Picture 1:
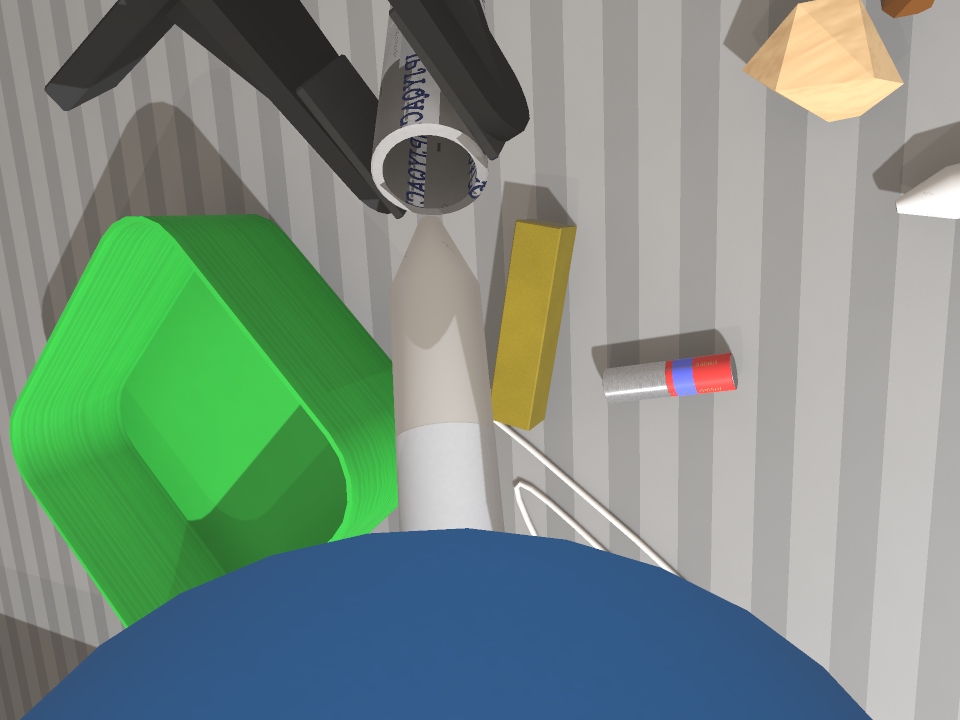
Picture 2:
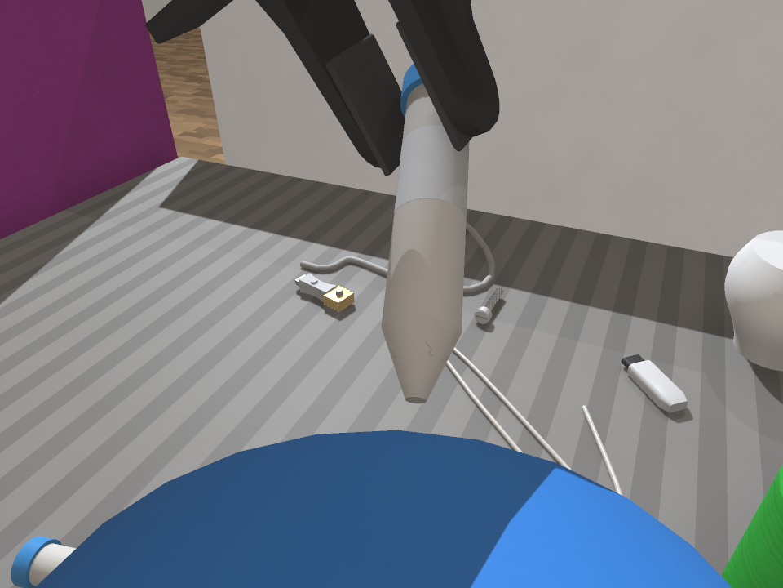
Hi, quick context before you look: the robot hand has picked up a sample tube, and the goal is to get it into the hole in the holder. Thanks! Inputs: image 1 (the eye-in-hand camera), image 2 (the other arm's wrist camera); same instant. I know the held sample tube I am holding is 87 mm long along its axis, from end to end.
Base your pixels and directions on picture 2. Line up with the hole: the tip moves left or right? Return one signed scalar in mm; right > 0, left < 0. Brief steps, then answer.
Tip at (415, 400), hole at (397, 438)
Gap along the axis ≈ 7.4 mm
Pushed straight in, it lands at (415, 439)
Its miss has a component of 17.5 px right
Scale that way ≈ 5.28 px/mm
Offset = 17.5 / 5.28 = 3.3 mm
Answer: -3.3

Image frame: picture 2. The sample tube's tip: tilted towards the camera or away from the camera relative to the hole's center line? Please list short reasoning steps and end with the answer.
Tip at (415, 400)
50 mm back along its center line: (431, 196)
If it were straight, that would be at (420, 170)
The difference has a component of 21.3 px away from the camera
At about 2.02 px/mm, that's 21.3 / 2.02 = 10.5 mm
Its rear end leans asin(10.5 / 50) = 12° that way, so its tip points towards the camera
Answer: towards

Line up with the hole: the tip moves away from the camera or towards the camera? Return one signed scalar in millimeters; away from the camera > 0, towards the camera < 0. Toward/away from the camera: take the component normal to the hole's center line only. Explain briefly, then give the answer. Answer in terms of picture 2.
Picture 2: tip at (415, 400), hole at (397, 438)
Picture 1: tip at (429, 221), hole at (429, 173)
Let g be the gap along the axis, d the offset away from picture 2's camera, and s the offset to the right in picture 2
s ≈ 3.3 mm
In picture 2 it looks 7.3 mm out along the axis: 1.0 g - 0.03 d = 7.3
In picture 1 it looks 0.5 mm across the axis (right is positive): 0.68 d - 0.73 s = 0.5
Solving: g = 7.4 mm, d = 4.3 mm
Answer: -4.3

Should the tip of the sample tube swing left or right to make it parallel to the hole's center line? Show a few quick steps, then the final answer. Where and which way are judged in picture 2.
Tip at (415, 400)
50 mm back along its center line: (431, 196)
If it were straight, that would be at (420, 170)
The difference has a component of 12.5 px right
At about 4.37 px/mm, that's 12.5 / 4.37 = 2.9 mm
Its rear end leans asin(2.9 / 50) = 3° that way, so its tip points left
Answer: right

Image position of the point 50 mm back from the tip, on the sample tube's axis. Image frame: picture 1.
(448, 477)

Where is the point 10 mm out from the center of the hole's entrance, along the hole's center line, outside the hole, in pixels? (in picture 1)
(427, 210)

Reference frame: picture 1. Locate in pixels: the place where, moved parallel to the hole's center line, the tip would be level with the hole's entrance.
(431, 195)

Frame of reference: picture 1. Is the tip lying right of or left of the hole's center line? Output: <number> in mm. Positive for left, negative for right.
-0.5

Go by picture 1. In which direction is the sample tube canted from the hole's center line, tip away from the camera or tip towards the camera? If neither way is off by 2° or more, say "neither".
towards

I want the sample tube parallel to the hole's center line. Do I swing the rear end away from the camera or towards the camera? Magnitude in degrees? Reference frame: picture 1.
towards, 11°
